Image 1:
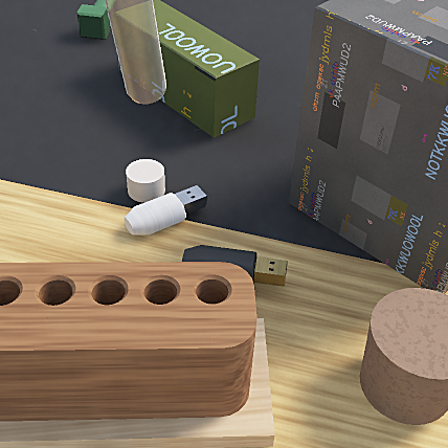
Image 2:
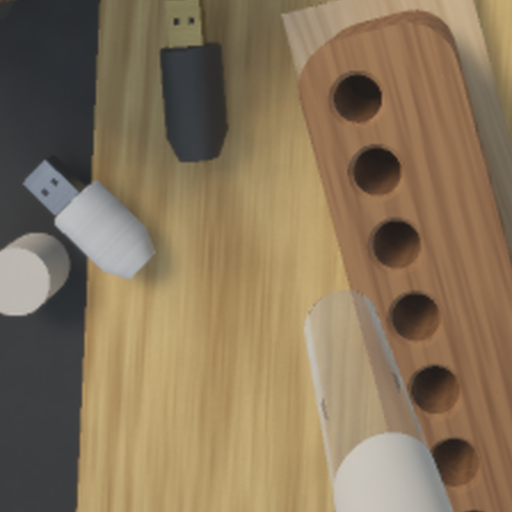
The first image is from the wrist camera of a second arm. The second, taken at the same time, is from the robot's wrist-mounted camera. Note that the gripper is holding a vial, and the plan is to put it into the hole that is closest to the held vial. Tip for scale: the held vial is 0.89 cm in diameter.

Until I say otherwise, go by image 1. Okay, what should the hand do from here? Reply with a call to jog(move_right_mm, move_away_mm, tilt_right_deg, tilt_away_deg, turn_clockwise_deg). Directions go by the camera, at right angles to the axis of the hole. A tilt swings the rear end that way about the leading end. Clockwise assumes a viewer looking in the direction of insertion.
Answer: jog(0.5, 1.2, 6, 13, 0)
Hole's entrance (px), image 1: (160, 289)
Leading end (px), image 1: (146, 90)
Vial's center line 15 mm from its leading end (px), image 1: (136, 36)
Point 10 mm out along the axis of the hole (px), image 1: (159, 266)
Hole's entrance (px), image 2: (376, 173)
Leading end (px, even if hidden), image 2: (340, 323)
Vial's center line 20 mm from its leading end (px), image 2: (366, 414)
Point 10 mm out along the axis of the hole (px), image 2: (372, 187)
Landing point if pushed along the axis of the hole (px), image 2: (383, 173)
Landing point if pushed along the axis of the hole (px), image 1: (159, 292)
